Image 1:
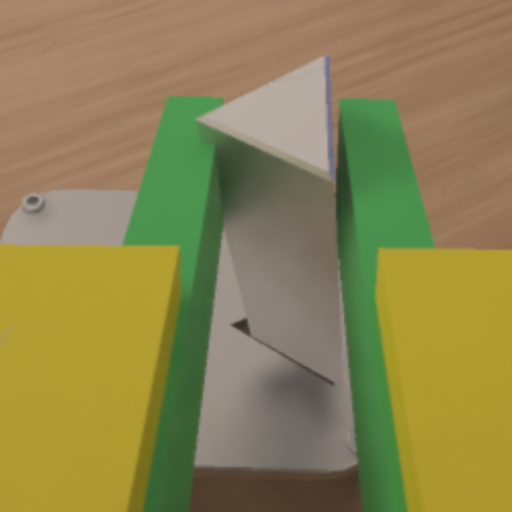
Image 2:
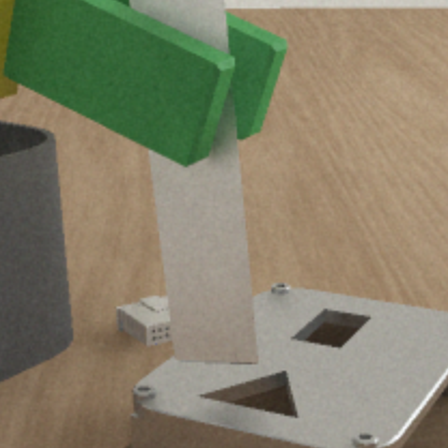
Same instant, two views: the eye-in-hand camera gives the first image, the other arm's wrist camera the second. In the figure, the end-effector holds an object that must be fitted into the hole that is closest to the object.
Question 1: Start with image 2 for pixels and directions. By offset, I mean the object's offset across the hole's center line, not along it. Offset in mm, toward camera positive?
-0.9 mm

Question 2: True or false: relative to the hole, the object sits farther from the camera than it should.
True

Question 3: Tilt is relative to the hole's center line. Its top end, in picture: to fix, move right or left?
right

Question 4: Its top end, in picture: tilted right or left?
left

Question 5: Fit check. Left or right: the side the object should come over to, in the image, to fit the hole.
Right

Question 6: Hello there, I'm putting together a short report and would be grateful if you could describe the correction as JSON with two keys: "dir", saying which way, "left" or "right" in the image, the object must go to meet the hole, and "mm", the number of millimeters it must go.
{"dir": "right", "mm": 7.4}

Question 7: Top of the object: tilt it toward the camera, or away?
Toward
